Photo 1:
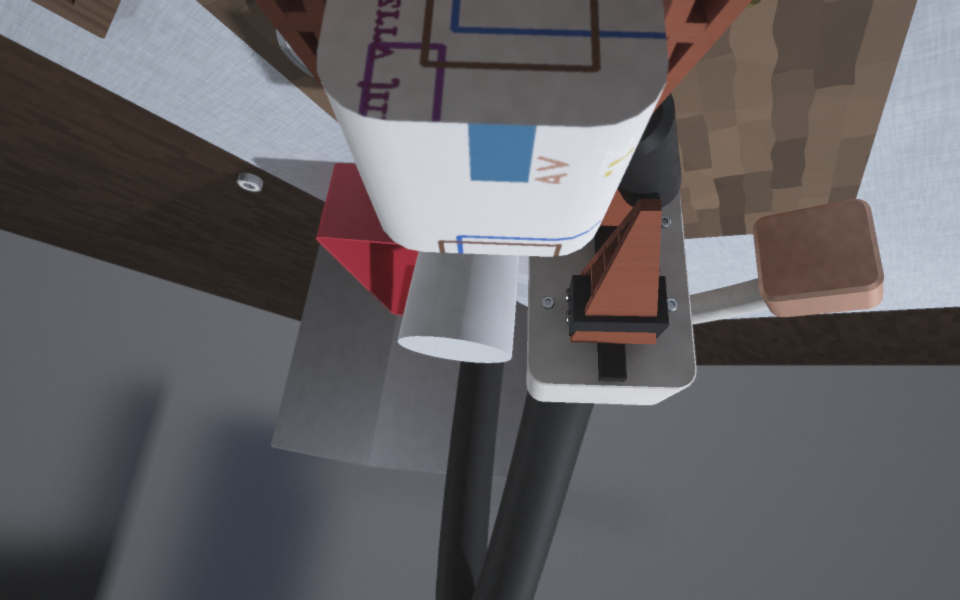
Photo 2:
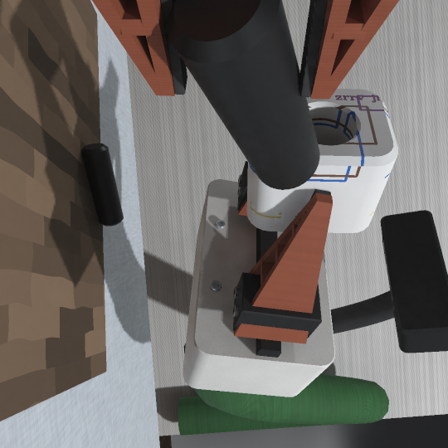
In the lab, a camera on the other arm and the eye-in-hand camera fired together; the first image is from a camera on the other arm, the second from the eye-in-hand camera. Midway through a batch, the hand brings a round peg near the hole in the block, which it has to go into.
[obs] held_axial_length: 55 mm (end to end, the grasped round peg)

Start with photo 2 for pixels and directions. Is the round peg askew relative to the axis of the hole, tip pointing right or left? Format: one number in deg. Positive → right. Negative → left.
12
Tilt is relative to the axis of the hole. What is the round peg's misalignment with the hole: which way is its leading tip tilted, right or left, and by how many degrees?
Right, 12 degrees
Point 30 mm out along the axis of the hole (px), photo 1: (496, 227)
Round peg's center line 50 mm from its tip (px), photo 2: (227, 24)
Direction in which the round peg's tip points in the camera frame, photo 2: [0.28, 0.22, 0.93]
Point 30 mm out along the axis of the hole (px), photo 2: (347, 22)
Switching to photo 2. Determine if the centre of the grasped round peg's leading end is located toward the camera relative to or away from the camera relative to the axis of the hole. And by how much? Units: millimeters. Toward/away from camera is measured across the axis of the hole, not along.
Toward, 26.2 mm
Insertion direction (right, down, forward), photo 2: [-0.01, 0.58, 0.81]
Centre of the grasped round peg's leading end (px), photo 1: (626, 112)
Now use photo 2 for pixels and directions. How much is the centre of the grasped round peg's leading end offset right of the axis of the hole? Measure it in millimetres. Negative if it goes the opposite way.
-8.9
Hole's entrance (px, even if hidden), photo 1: (499, 148)
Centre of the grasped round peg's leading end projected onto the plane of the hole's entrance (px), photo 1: (635, 90)
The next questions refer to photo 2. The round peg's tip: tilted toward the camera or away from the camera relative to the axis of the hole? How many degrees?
Away, 25°
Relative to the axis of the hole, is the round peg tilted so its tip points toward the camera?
No
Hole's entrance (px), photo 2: (326, 122)
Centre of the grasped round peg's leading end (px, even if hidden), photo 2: (287, 161)
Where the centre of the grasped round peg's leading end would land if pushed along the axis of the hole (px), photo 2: (285, 177)
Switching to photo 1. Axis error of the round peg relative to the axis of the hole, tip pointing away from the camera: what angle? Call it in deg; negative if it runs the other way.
-22
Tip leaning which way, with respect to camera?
Toward the camera.
